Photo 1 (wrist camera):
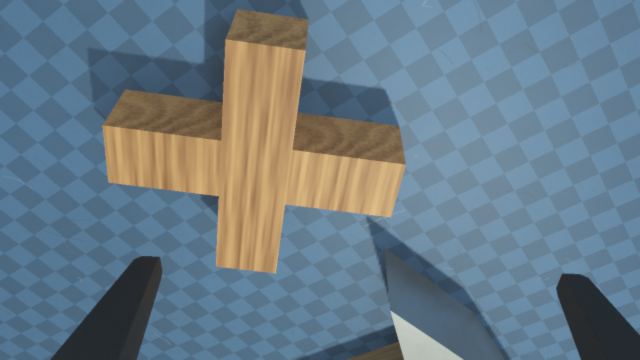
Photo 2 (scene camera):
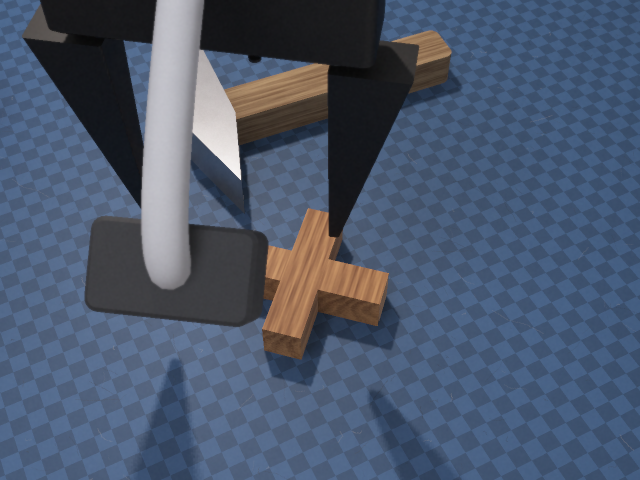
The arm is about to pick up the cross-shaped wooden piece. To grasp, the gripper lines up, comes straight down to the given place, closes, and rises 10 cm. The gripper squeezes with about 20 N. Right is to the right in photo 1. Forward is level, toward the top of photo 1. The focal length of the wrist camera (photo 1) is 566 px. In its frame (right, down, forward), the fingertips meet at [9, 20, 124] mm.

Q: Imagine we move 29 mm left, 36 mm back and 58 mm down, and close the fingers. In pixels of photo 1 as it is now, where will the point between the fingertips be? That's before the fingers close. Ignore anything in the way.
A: [263, 221]

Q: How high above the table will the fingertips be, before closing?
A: 11 mm

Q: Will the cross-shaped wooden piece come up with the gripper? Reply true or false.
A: true

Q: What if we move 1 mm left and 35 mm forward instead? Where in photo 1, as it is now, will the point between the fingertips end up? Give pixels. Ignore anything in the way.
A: [365, 139]

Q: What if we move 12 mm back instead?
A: [358, 308]

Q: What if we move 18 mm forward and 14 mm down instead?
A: [361, 168]

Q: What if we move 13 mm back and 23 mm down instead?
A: [354, 244]

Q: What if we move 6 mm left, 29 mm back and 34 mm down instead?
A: [332, 257]

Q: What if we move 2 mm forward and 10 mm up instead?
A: [362, 300]
